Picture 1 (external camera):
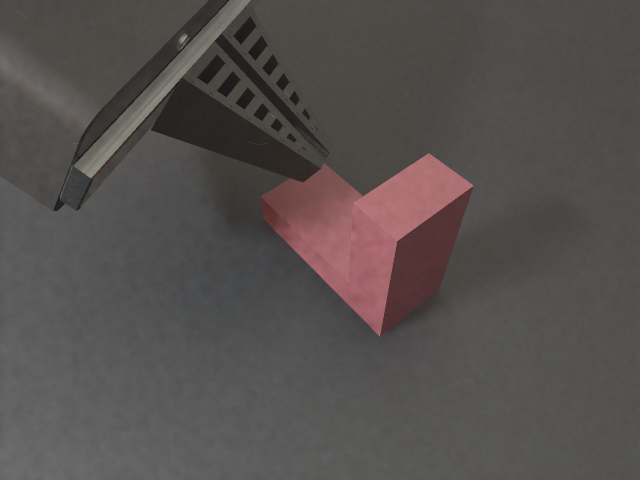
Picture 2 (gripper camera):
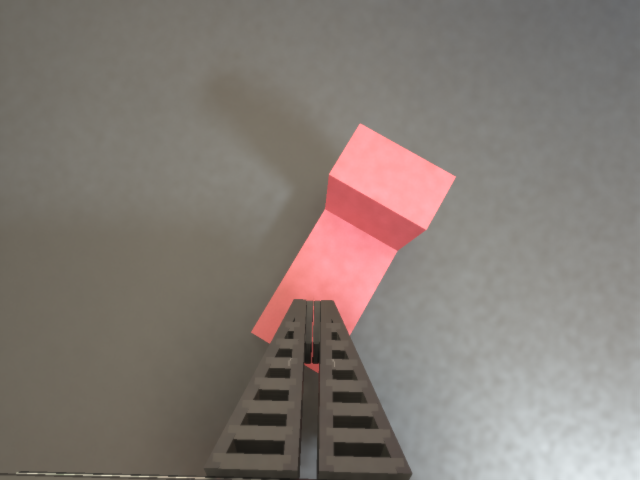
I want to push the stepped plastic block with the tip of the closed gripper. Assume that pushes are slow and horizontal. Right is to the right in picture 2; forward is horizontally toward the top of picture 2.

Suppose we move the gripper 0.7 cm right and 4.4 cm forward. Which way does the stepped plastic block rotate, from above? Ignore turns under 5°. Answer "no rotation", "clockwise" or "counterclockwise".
clockwise
